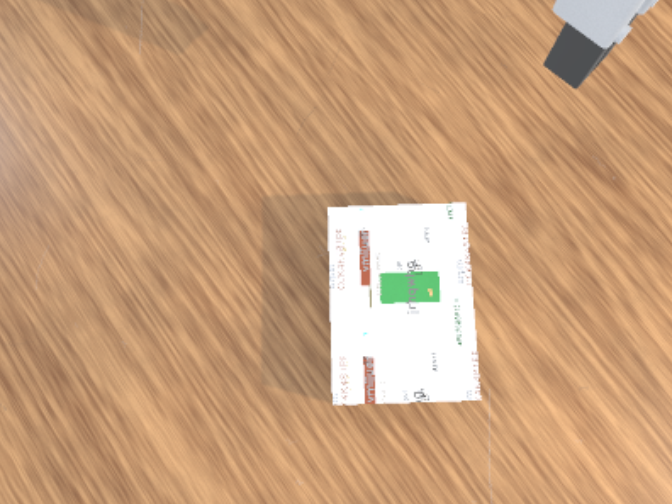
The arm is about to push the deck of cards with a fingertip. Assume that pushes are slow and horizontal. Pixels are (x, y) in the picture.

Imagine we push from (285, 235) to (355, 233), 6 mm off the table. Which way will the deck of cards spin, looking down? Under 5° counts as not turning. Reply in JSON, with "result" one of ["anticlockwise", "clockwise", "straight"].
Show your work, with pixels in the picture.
In the picture, it goes mostly right.
The center of mass is at (399, 303).
The push's line passes above the center of mass.
Pushing right, above the center of mass, turns it clockwise.
Answer: {"result": "clockwise"}
